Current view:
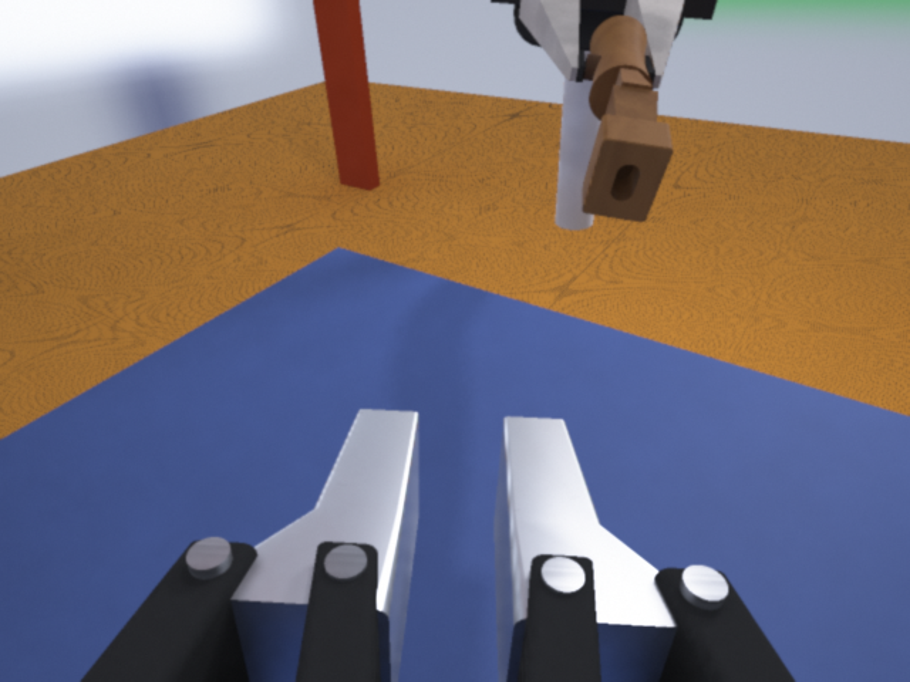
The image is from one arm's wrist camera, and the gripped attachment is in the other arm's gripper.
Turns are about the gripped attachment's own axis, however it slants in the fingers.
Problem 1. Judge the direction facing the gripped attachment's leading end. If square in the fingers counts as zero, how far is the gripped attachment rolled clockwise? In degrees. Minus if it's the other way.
3
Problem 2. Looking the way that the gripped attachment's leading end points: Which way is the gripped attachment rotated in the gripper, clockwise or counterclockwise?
Counterclockwise
